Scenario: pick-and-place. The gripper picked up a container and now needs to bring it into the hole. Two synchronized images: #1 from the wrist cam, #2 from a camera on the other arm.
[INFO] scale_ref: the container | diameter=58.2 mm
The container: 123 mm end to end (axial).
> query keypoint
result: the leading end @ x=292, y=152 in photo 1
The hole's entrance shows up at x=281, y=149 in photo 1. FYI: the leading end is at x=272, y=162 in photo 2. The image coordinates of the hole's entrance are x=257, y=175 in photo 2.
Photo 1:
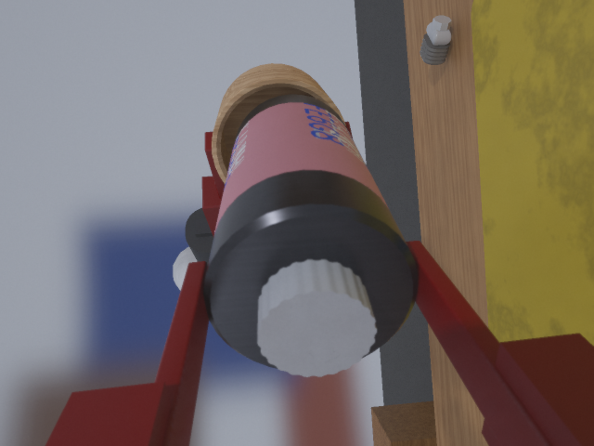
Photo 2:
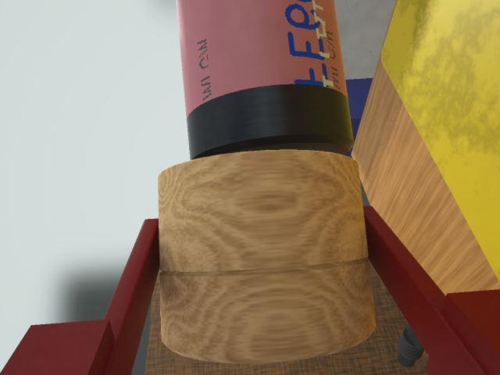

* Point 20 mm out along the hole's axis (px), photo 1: x=284, y=163
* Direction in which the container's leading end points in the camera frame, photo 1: [-0.07, -0.52, 0.85]
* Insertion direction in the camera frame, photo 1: [-0.11, -0.48, 0.87]
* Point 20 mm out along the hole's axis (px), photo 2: x=254, y=122
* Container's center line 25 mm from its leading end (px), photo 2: x=264, y=96
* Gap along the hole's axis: 4.5 mm
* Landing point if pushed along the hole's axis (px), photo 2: x=272, y=174
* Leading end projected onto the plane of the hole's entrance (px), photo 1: x=292, y=149

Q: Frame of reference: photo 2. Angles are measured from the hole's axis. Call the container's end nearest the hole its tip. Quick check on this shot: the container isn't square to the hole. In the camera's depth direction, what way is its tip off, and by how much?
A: Away from the camera, 2°

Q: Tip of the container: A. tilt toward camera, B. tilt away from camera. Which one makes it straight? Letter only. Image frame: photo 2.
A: A

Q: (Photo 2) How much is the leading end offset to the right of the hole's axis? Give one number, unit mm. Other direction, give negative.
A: +5.4

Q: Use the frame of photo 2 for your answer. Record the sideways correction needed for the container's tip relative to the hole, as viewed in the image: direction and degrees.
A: Left, 2°

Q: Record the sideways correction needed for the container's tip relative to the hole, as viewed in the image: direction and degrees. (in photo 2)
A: Left, 2°
